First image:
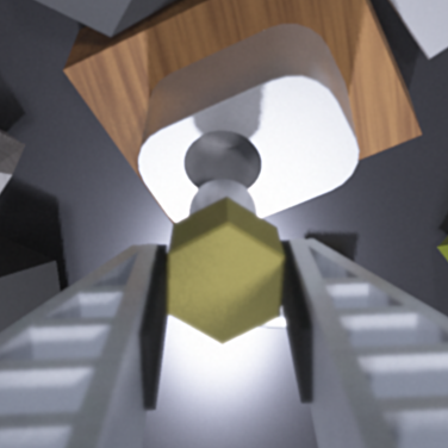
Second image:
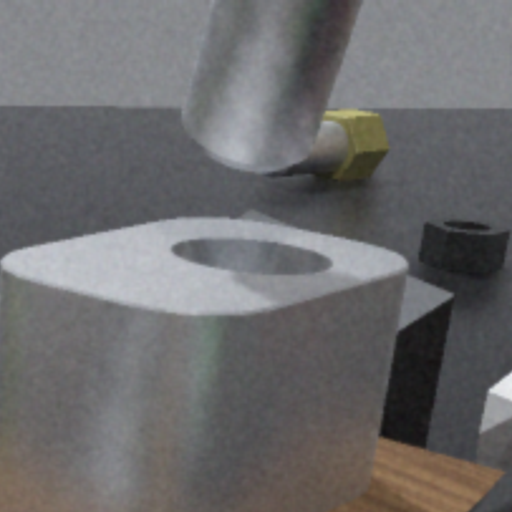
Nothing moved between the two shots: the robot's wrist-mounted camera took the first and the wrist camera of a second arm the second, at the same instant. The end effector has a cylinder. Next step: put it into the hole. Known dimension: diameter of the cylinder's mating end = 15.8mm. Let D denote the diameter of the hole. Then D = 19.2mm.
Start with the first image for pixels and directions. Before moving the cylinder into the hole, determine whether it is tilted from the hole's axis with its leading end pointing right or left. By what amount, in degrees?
left, 1.1 deg
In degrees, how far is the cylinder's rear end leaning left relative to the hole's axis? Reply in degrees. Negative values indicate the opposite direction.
-1.1
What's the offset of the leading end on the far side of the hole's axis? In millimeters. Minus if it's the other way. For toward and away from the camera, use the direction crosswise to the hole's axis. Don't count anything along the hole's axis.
5
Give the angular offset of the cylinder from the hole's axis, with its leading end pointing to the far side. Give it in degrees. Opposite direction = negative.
21.1
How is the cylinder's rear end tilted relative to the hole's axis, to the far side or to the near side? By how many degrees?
near side, 21.1 deg
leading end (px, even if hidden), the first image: [222, 210]
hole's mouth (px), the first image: [222, 164]
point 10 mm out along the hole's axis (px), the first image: [221, 189]
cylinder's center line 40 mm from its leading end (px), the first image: [224, 269]
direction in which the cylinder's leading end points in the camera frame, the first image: [-0.06, -0.30, 0.95]
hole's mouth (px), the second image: [251, 255]
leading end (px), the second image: [243, 143]
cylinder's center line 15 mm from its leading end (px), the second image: [280, 20]
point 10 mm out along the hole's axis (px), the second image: [263, 168]
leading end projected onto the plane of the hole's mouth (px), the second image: [229, 247]
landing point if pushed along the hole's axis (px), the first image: [223, 181]
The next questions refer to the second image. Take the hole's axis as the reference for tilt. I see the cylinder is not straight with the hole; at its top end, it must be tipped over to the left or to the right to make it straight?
It must be tipped to the left.
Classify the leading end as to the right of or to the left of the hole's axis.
left
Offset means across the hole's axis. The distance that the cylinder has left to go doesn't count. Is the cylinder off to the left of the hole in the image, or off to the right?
It's off to the left.
